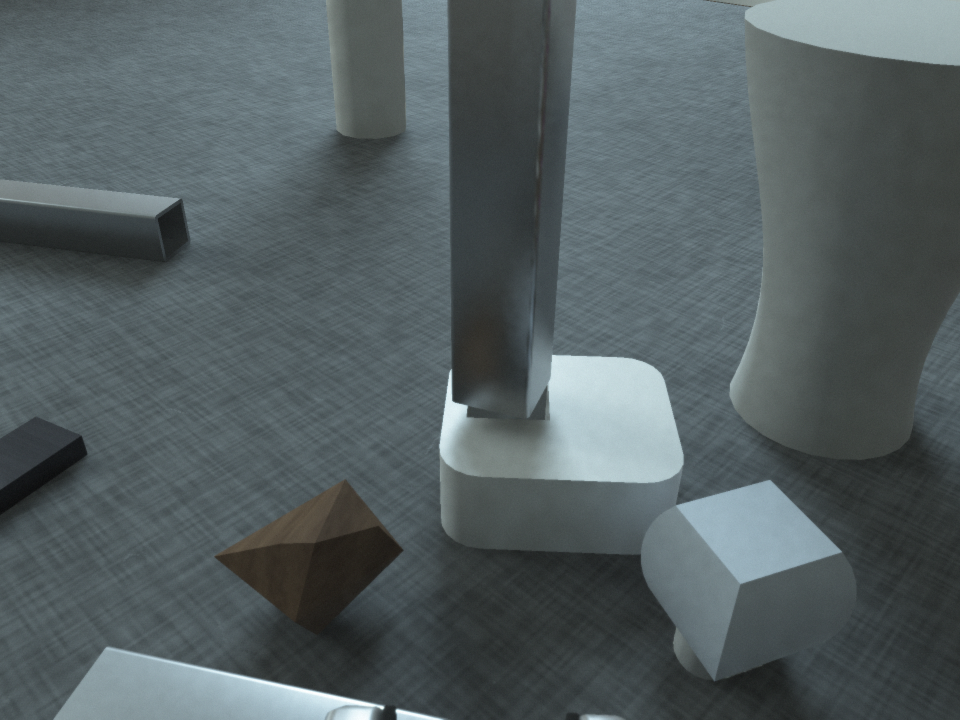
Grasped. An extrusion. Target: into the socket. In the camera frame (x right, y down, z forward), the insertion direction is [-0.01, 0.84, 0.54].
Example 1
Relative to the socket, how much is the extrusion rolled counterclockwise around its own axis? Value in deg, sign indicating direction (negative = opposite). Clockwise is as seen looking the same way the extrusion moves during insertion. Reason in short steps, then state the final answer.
Across its lower end, its midline runs from [465, 380] to [540, 396]
Matched to the socket, that would run from [462, 387] to [542, 389]
So it's rolled about 18° clockwise
So: -18

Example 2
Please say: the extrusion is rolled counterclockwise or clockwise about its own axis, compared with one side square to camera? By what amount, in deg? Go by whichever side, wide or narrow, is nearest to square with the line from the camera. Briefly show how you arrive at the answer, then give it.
Across its lower end, its midline runs from [465, 380] to [540, 396]
Square to the camera, that would run from [462, 387] to [542, 389]
So it's rolled about 18° clockwise
So: 18° clockwise

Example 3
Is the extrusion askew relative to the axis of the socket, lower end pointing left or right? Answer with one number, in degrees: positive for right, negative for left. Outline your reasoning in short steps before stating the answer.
Lower end at [502, 388]
50 mm back along its center line: [507, 198]
If it were straight, that would be at [507, 198]
The difference has a component of 0.0 px right
At about 4.62 px/mm, that's 0.0 / 4.62 = 0.0 mm
Its rear end leans asin(0.0 / 50) = 0° that way
So: 0

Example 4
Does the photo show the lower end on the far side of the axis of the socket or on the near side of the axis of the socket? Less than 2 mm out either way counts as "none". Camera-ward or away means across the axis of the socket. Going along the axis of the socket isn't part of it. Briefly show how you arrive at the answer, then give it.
Lower end at [502, 388], socket at [508, 394]
Gap along the axis ≈ 5.6 mm
Pushed straight in, it lands at [501, 406]
Its miss has a component of 12.0 px to the near side
Scale that way ≈ 2.28 px/mm
Offset = 12.0 / 2.28 = 5.3 mm
So: near side

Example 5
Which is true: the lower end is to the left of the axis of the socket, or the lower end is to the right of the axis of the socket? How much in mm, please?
1.7 mm left

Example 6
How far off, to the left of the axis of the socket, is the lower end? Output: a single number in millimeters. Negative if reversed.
1.7

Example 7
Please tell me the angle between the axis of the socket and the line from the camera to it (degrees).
55

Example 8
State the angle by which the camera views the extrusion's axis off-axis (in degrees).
55

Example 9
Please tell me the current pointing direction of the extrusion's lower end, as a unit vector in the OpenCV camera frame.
[-0.01, 0.84, 0.54]
